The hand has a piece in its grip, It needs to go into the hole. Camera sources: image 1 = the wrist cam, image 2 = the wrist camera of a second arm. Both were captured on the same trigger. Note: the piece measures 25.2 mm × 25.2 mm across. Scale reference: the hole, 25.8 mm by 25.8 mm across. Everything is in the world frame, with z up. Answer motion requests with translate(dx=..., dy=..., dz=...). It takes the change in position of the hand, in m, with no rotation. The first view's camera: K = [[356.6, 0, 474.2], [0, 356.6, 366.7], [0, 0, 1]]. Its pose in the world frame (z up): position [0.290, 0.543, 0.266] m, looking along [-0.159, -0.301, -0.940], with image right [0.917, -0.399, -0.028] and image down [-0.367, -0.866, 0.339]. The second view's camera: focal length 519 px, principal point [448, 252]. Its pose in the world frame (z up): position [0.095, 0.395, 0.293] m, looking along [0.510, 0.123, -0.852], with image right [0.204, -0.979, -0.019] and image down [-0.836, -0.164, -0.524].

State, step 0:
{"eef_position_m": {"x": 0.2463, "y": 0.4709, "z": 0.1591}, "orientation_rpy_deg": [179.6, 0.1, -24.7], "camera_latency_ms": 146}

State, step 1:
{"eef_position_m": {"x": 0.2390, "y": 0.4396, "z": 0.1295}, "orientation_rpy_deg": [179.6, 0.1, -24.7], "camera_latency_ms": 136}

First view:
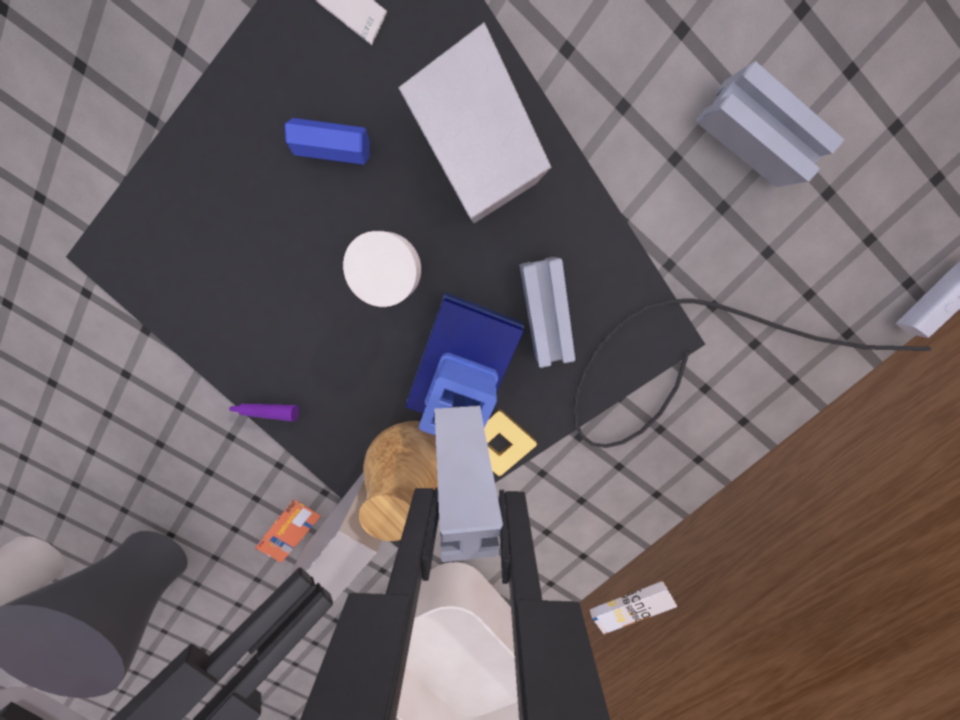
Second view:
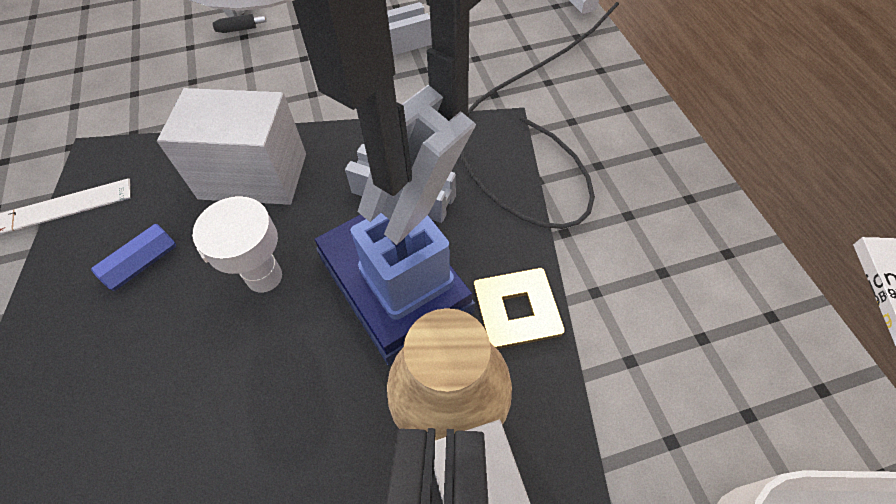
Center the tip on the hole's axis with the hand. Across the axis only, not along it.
translate(dx=-0.0023, dy=-0.0022, dz=0.0000)
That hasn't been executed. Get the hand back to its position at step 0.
translate(dx=0.0073, dy=0.0313, dz=0.0296)
